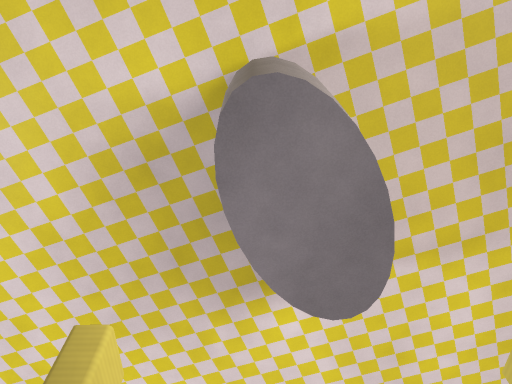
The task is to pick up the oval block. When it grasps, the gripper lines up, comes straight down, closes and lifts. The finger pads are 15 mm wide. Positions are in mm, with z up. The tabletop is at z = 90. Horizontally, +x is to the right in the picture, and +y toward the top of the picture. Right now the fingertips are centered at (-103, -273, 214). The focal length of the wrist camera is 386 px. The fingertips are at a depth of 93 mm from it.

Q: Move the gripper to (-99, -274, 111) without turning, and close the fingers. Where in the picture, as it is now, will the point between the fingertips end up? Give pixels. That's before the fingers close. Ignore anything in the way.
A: (293, 173)

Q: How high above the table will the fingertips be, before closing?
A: 21 mm

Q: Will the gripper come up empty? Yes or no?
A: No

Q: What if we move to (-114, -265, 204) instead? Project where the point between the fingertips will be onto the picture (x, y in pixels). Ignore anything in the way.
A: (270, 297)

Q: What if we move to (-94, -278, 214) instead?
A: (350, 365)

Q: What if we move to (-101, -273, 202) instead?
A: (316, 312)

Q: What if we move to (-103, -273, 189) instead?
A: (303, 280)
